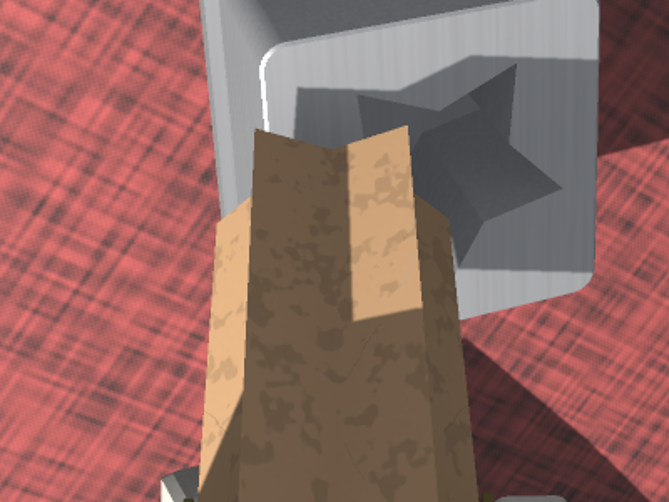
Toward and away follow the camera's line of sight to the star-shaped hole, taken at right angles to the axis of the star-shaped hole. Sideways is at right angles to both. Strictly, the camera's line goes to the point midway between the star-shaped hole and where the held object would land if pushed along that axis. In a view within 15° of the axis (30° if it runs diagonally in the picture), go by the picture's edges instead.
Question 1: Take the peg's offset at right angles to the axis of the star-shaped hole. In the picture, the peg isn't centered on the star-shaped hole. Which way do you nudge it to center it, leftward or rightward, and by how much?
Rightward, 12 mm
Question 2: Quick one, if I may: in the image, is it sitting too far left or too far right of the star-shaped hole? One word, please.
left
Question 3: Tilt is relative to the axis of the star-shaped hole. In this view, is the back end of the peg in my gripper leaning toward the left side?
Yes
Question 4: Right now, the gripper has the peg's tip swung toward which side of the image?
Right
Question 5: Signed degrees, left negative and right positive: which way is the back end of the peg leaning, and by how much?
-21.2°
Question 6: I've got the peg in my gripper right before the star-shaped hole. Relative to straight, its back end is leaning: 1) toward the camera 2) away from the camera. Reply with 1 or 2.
2
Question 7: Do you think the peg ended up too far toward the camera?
Yes
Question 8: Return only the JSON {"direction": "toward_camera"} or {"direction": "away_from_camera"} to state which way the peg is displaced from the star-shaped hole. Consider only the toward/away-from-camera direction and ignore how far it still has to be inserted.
{"direction": "toward_camera"}
